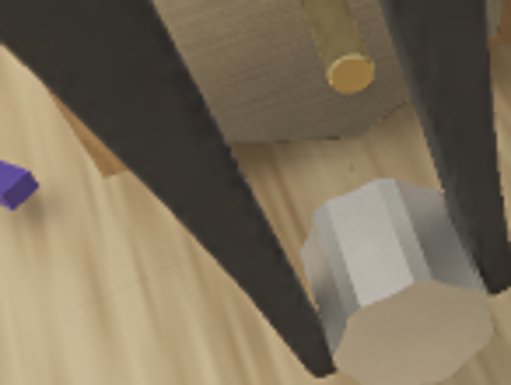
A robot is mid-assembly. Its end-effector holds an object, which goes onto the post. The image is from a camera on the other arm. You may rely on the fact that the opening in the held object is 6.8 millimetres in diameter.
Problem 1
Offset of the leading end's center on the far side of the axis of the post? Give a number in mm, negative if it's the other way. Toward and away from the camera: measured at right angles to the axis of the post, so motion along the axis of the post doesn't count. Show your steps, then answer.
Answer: Leading end at (378, 234), post at (352, 75)
Gap along the axis ≈ 32.2 mm
Pushed straight on, it lands at (322, 76)
Its miss has a component of 7.6 px to the near side
Scale that way ≈ 5.84 px/mm
Offset = 7.6 / 5.84 = 1.3 mm
Answer: -1.3
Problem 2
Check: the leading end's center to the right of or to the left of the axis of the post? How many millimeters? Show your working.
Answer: Leading end at (378, 234), post at (352, 75)
Gap along the axis ≈ 32.2 mm
Pushed straight on, it lands at (322, 76)
Its miss has a component of 28.7 px left
Scale that way ≈ 7.4 px/mm
Offset = 28.7 / 7.4 = 3.9 mm
Answer: Left, 3.9 mm
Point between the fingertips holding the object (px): (406, 309)
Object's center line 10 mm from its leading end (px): (400, 292)
